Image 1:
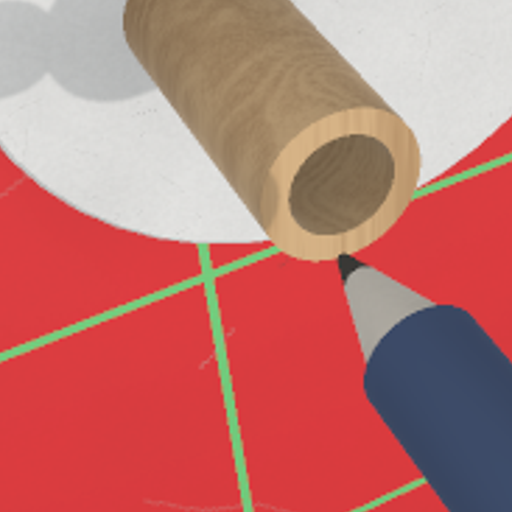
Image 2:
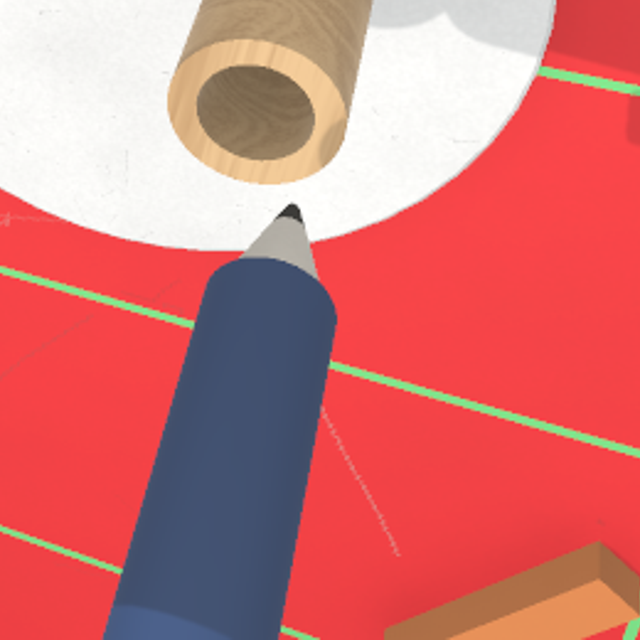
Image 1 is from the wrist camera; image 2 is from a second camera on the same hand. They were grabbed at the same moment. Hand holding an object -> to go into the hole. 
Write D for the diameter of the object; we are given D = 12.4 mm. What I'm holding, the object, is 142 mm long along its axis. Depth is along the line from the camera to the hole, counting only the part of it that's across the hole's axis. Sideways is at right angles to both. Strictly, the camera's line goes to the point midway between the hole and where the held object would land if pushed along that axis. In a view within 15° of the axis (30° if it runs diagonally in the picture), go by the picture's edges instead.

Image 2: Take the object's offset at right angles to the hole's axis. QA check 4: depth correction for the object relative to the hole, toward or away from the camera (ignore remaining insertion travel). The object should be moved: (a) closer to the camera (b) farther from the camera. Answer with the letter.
a

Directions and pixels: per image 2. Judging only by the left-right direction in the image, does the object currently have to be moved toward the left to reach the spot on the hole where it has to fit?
Yes

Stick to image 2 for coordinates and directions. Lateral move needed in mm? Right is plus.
-6.4 mm

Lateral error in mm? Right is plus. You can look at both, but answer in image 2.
6.4 mm
